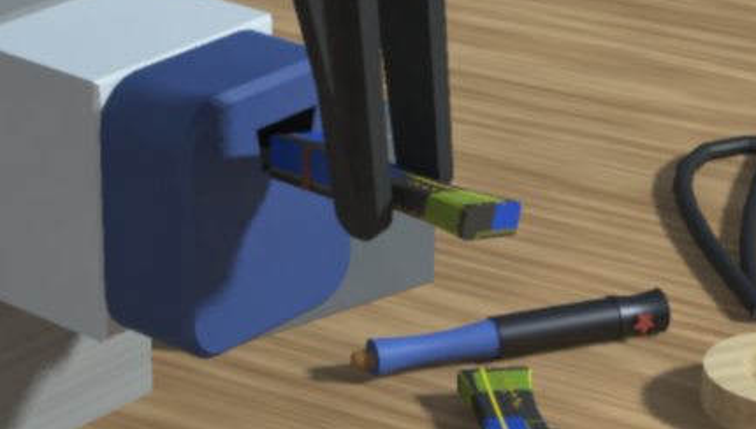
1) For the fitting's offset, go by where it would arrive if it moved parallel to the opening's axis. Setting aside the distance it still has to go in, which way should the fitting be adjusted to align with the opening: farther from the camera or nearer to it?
Farther

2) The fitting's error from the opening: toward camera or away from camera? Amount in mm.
Toward camera, 6 mm.

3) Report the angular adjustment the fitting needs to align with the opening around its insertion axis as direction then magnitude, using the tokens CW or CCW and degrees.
CCW 15

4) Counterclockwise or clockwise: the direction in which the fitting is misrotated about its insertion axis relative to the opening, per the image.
clockwise

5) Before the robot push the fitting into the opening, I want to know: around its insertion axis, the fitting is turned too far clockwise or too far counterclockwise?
Too far clockwise

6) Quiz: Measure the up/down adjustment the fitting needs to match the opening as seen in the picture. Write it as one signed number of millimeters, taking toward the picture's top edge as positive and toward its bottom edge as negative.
+2 mm

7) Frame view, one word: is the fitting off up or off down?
down

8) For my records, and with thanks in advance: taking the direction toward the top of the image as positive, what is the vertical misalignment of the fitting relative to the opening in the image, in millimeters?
-2 mm
